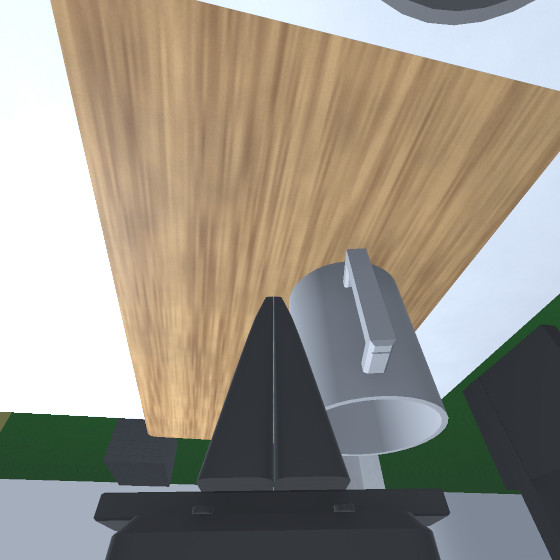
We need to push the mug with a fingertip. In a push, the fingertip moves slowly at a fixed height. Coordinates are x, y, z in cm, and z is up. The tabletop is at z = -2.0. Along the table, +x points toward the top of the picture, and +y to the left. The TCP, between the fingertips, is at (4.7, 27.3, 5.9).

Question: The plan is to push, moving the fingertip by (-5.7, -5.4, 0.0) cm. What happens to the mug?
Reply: It slides, and turns clockwise by about 15° (seen from above).

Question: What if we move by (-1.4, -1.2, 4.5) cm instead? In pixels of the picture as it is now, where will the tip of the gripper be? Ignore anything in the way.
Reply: (305, 415)

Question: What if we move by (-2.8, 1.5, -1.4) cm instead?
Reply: (245, 318)

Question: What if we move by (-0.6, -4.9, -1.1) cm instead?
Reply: (375, 291)

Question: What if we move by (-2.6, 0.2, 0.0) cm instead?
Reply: (271, 336)
